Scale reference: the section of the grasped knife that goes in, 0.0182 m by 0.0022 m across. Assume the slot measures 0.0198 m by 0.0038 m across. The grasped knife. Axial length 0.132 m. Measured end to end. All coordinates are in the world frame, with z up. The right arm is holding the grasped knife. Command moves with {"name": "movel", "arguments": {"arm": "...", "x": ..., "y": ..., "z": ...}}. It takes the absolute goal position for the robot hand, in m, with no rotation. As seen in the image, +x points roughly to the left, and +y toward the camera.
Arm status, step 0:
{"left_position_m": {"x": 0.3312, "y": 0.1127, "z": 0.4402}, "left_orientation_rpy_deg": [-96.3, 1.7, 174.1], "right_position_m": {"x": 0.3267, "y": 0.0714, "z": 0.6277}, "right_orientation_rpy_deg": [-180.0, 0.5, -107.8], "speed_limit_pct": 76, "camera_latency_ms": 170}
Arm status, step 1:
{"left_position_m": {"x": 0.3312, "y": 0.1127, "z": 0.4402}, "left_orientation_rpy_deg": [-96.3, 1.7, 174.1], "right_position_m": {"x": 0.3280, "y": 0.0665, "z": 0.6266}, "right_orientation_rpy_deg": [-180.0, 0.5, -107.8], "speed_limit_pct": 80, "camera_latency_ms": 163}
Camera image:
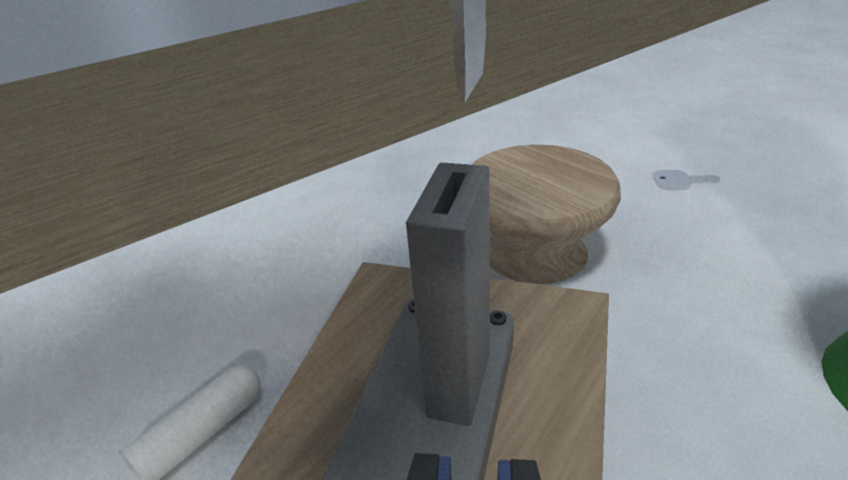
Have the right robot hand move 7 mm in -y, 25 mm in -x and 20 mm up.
{"name": "movel", "arguments": {"arm": "right", "x": 0.3030, "y": 0.0595, "z": 0.6466}}
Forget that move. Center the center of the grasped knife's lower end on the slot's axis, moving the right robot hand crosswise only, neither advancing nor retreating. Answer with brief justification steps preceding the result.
Now at {"x": 0.3280, "y": 0.0665, "z": 0.6266}
Move by {"x": 0.0056, "y": -0.0016, "z": 0.0000}
x: 0.3280 + 0.0056 = 0.3336
y: 0.0665 - 0.0016 = 0.0649
z: 0.6266 + 0.0000 = 0.6266
Answer: {"name": "movel", "arguments": {"arm": "right", "x": 0.3336, "y": 0.0649, "z": 0.6266}}
